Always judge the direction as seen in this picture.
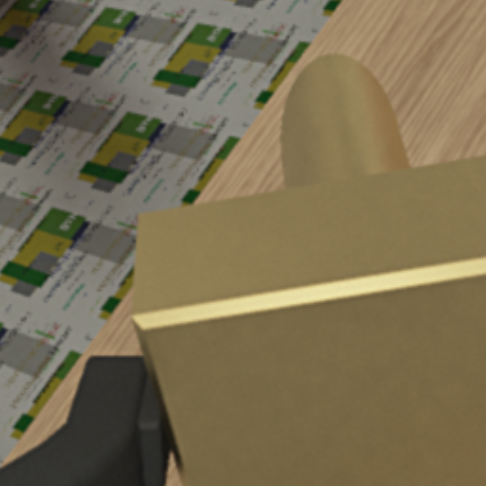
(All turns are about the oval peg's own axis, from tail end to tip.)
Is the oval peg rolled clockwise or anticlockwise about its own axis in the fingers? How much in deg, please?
anticlockwise, 9°
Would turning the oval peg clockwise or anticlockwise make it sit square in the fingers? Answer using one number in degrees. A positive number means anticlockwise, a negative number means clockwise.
-9
